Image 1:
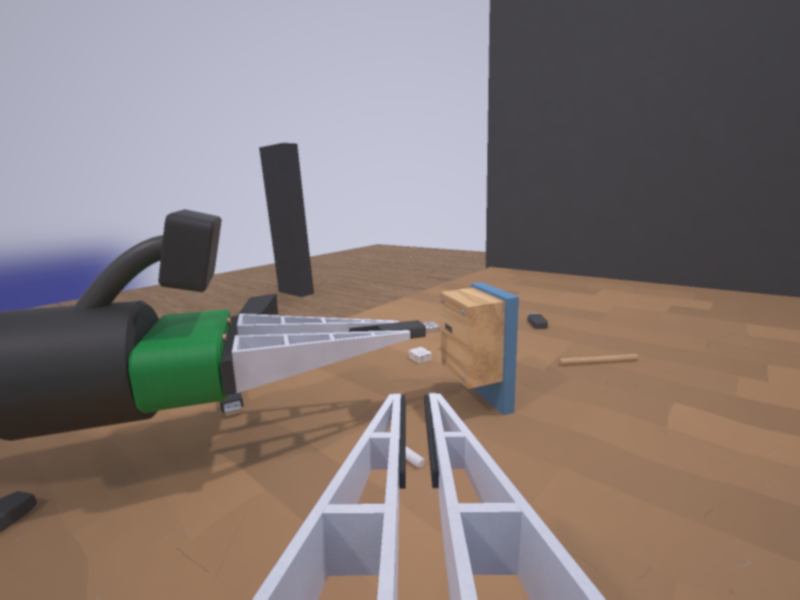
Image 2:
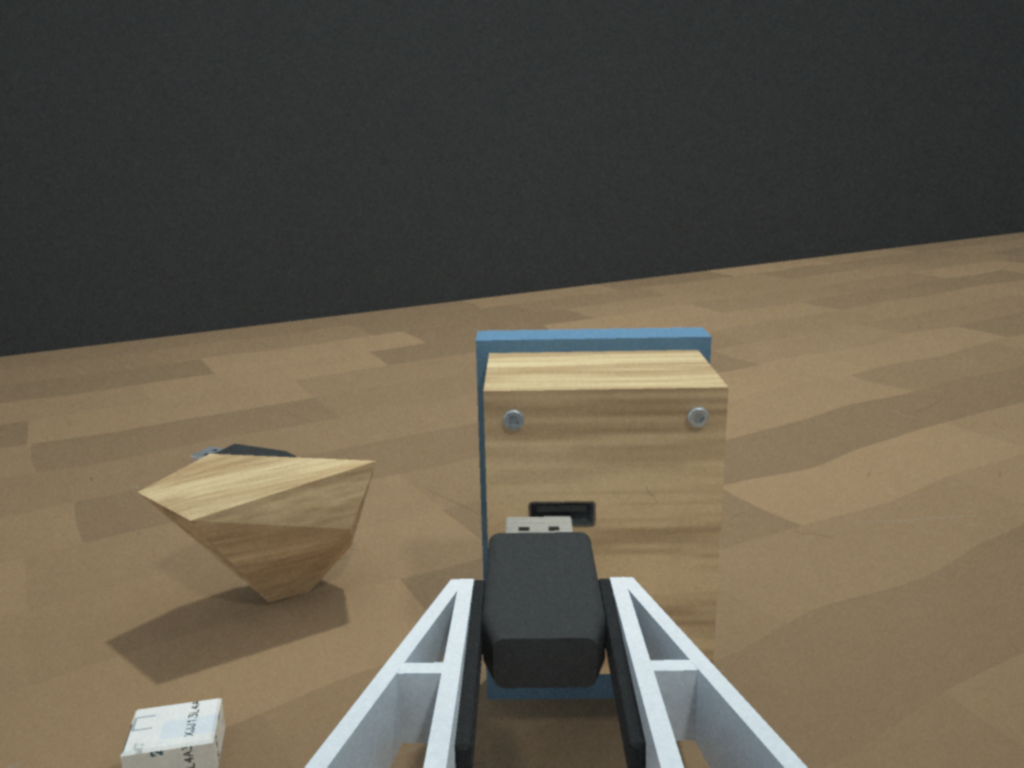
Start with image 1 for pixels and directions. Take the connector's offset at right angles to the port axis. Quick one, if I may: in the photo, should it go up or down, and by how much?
Down, 3 mm
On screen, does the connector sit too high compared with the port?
Yes
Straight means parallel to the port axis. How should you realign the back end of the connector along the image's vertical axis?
Tilt it down
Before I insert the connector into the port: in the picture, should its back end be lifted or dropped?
Dropped
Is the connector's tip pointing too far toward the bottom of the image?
Yes
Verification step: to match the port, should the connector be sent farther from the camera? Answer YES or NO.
NO
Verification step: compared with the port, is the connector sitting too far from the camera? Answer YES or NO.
YES
